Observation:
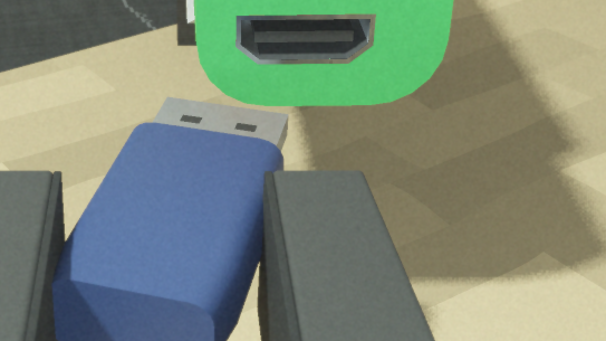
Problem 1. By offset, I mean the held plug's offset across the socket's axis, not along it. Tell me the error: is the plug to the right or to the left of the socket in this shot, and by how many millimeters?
To the left, 10.3 millimeters
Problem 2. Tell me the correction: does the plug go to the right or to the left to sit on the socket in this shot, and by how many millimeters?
To the right, 10.3 millimeters
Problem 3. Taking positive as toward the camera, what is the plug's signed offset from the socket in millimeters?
-6.4 mm
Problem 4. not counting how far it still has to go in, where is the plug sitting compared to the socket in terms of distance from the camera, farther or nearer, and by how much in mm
farther, 6.4 mm
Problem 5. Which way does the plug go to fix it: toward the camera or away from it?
Toward the camera, 6.4 mm.
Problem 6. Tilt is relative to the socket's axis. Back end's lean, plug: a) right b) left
b
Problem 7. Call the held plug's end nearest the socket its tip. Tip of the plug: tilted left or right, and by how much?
Right by 17°
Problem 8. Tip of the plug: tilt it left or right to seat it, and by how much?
Left by 17°
